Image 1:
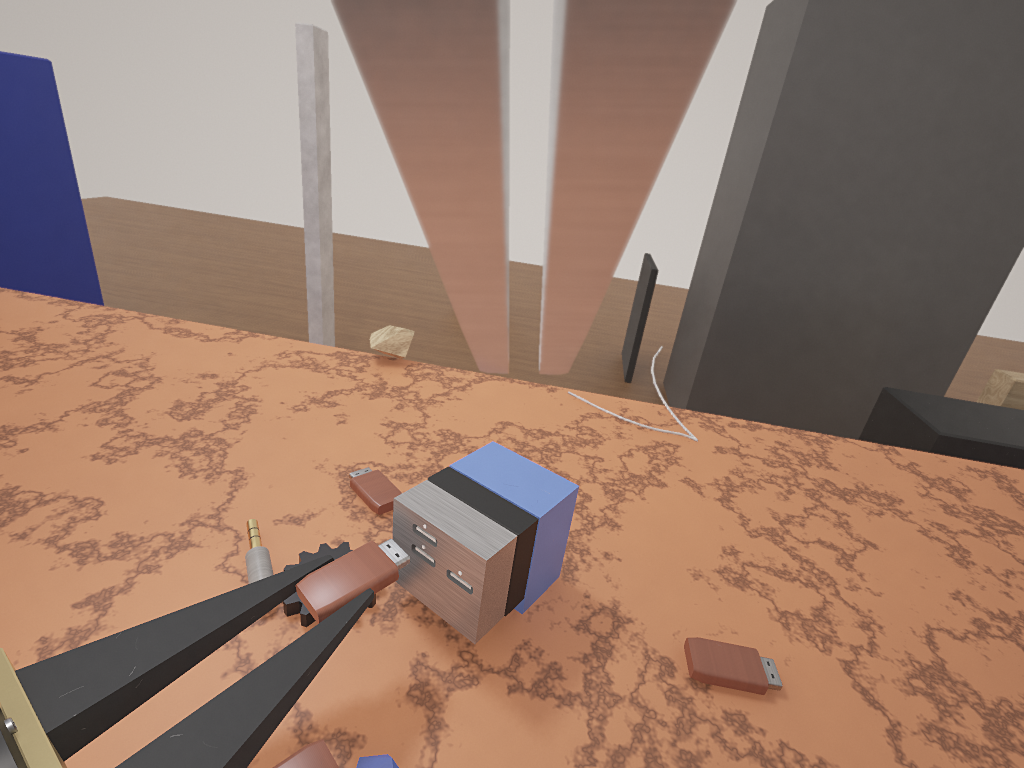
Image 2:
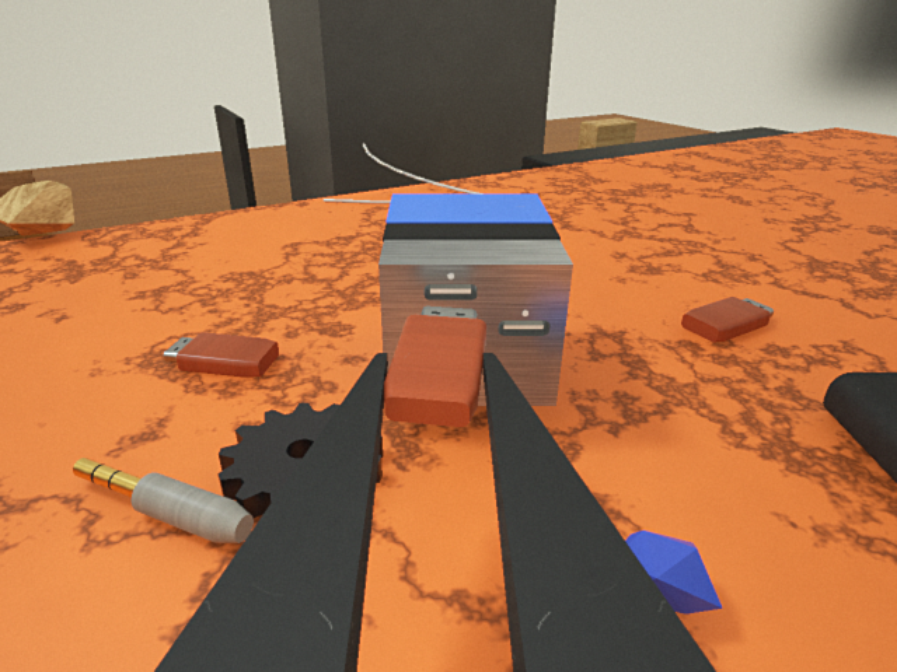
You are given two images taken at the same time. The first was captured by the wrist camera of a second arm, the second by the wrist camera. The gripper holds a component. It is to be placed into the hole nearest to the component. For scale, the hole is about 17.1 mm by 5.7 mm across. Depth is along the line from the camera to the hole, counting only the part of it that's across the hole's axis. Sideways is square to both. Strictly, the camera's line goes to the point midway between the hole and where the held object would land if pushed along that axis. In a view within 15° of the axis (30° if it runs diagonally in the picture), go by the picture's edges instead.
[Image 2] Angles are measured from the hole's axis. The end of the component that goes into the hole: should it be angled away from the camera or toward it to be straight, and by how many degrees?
Away from the camera, 4°
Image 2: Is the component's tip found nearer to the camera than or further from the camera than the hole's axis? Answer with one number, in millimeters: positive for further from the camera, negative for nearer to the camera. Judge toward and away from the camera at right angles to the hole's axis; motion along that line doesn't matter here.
0
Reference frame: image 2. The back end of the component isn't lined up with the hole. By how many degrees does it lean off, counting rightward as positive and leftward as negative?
-8°
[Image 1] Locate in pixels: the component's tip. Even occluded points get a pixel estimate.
(400, 550)
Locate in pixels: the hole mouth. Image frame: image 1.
(424, 535)
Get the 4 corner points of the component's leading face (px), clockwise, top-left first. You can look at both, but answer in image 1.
(390, 536), (410, 557), (410, 564), (390, 544)
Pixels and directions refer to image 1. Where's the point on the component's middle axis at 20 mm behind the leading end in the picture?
(362, 572)
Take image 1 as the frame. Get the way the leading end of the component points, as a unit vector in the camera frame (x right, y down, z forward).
[0.71, -0.29, 0.64]
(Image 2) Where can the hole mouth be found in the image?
(450, 292)
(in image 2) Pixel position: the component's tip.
(449, 314)
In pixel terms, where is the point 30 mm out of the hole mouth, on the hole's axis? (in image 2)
(453, 337)
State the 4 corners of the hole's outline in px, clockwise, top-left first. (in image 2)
(424, 284), (477, 284), (477, 300), (424, 300)
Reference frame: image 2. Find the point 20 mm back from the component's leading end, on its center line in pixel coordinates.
(440, 351)
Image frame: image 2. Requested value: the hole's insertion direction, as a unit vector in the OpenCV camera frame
[0.00, -0.48, 0.88]
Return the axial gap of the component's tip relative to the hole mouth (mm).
15
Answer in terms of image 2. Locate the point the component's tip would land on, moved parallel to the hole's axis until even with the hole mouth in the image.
(448, 293)
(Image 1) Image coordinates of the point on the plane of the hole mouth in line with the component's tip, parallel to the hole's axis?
(423, 535)
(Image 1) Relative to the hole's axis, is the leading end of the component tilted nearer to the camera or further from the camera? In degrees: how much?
8 degrees nearer
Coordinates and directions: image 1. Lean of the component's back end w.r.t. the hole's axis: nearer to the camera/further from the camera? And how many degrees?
8 degrees further
